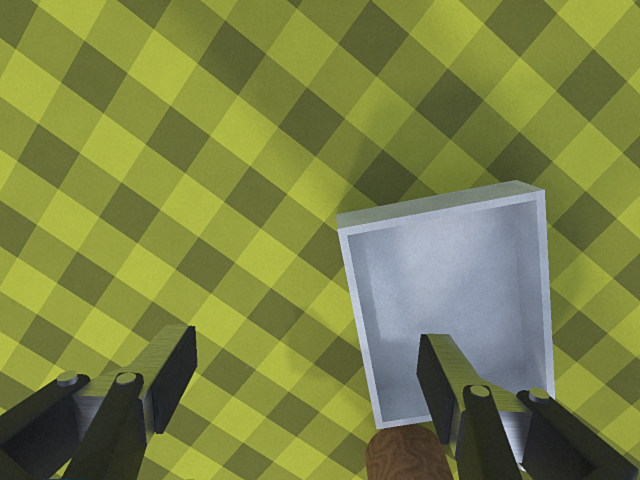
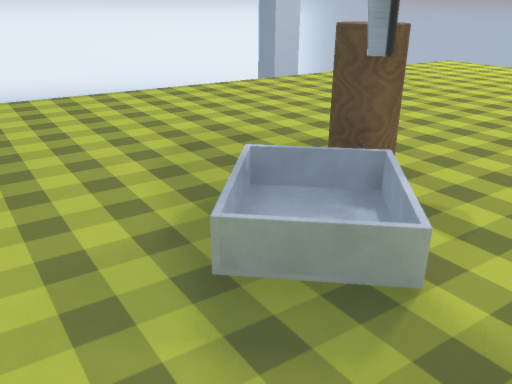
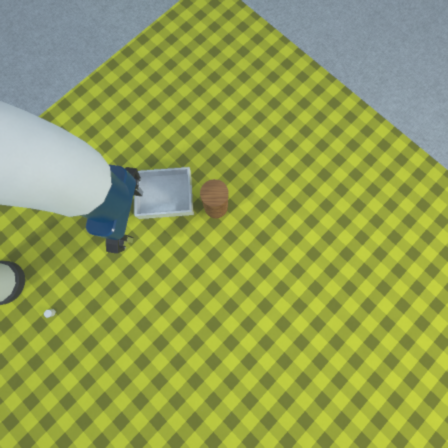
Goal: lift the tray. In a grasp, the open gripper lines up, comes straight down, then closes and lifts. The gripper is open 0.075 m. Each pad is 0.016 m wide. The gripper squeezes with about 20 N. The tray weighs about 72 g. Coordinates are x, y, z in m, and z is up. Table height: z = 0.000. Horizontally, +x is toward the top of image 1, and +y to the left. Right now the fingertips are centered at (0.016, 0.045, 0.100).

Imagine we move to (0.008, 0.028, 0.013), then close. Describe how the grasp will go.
It's held firmly, and lifts cleanly.

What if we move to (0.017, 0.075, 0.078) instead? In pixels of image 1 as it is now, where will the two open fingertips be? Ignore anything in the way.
(135, 313) and (328, 320)

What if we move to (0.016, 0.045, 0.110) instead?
(187, 363) and (425, 371)
